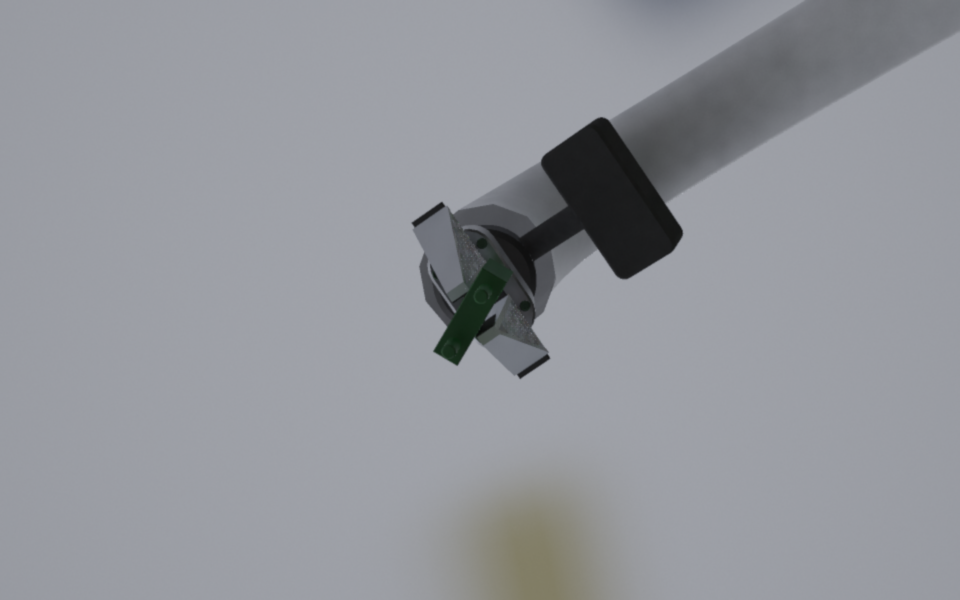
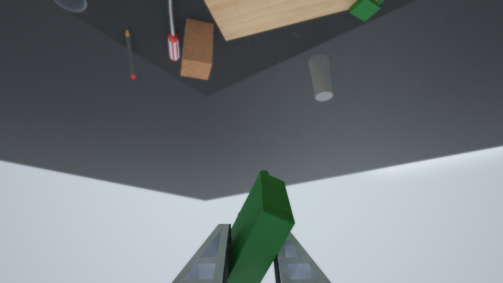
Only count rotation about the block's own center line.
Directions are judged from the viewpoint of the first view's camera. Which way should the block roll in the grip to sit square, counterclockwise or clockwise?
clockwise

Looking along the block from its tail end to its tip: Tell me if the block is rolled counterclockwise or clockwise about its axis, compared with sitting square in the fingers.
clockwise
